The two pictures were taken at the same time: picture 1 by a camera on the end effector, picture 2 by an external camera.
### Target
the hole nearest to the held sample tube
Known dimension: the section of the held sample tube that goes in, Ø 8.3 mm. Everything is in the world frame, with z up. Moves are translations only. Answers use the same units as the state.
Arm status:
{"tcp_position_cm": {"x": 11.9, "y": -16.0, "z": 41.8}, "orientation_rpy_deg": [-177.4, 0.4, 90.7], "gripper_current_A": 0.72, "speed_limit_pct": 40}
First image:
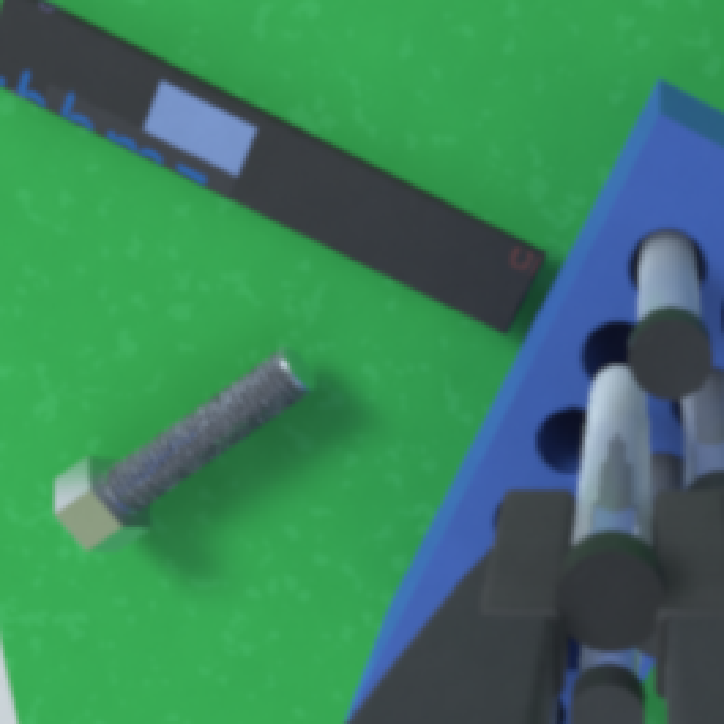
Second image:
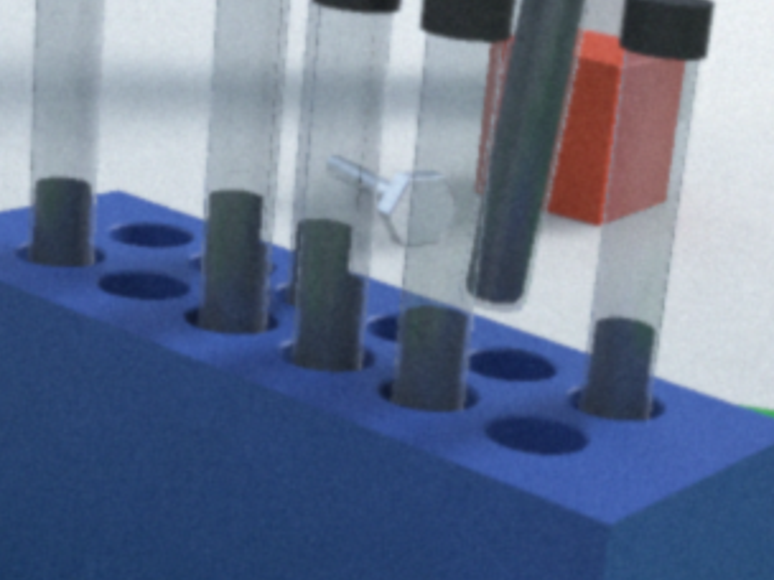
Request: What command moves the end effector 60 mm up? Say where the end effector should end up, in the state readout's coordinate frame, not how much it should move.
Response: {"x": 11.9, "y": -16.0, "z": 47.8}

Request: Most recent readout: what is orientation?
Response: [-177.4, 0.4, 90.7]
